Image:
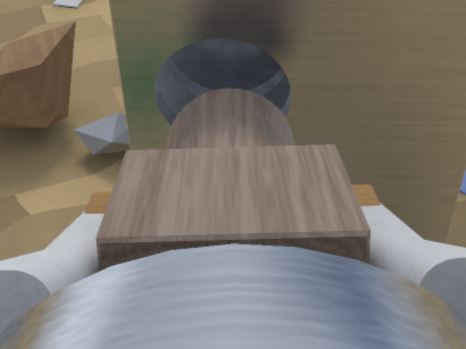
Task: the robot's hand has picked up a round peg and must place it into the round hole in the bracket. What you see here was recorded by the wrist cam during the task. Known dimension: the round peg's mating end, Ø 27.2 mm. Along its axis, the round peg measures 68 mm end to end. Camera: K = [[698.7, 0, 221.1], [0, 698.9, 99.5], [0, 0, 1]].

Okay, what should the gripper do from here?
Swing the round peg's rear end 2° left and 21° away from the camera, pivoting on its tip. Move the round peg 3 mm left. Then guide it straight in.

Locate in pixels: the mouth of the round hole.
[222, 95]

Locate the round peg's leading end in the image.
[230, 146]

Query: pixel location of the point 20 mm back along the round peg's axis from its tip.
[231, 185]

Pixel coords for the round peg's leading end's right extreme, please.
[285, 150]

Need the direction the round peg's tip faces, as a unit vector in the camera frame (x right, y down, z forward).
[0.00, -0.31, 0.95]

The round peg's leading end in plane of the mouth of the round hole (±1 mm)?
no

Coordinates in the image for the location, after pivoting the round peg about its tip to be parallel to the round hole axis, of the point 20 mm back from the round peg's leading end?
[224, 215]

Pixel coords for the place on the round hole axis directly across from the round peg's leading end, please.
[216, 151]

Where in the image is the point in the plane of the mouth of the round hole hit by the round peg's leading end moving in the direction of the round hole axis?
[234, 90]
